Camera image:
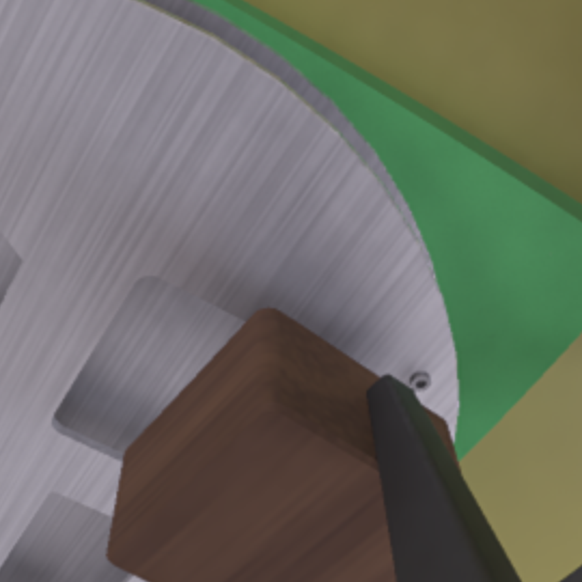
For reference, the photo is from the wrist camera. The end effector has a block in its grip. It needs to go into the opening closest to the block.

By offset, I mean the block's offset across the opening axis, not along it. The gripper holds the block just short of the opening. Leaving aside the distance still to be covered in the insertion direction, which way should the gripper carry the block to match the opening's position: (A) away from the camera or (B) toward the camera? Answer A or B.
A

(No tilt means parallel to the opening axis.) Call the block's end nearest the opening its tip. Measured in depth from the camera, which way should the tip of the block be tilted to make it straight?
Toward the camera

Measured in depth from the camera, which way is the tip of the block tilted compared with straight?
Away from the camera

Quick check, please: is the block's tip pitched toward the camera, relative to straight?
No

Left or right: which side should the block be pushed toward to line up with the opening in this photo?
left

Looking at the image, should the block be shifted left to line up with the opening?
Yes

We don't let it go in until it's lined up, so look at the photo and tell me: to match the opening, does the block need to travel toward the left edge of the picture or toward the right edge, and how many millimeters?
Toward the left edge, 18.2 mm

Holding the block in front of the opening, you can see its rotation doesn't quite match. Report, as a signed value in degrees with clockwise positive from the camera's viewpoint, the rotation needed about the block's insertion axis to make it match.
-7 degrees

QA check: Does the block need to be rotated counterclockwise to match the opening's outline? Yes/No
Yes
